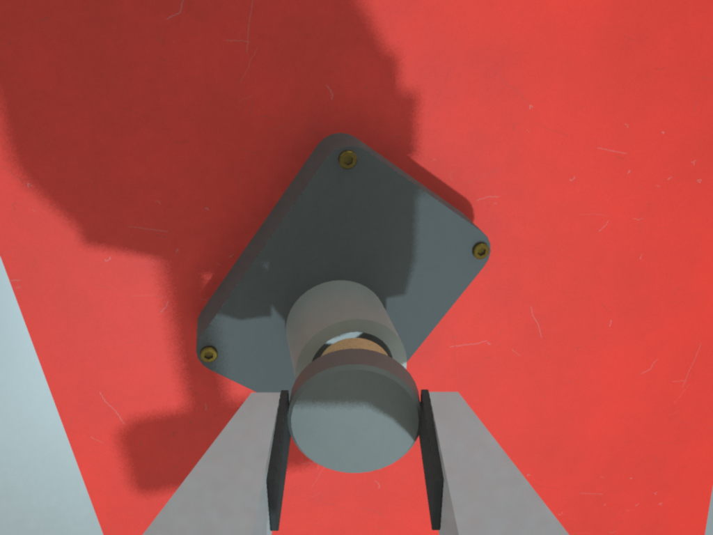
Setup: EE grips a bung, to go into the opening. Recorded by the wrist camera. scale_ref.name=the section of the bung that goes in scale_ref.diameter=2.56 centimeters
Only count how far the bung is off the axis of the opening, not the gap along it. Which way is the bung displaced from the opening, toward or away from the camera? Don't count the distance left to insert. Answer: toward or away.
toward
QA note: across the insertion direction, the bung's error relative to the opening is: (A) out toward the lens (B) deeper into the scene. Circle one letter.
A
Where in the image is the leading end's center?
(354, 369)
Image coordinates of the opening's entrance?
(351, 369)
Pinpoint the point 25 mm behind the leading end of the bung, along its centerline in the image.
(354, 422)
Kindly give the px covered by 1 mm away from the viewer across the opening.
2.7
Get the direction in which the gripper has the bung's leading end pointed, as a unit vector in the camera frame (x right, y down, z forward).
[0.00, -0.42, 0.91]
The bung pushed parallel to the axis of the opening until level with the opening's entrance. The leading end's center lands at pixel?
(353, 365)
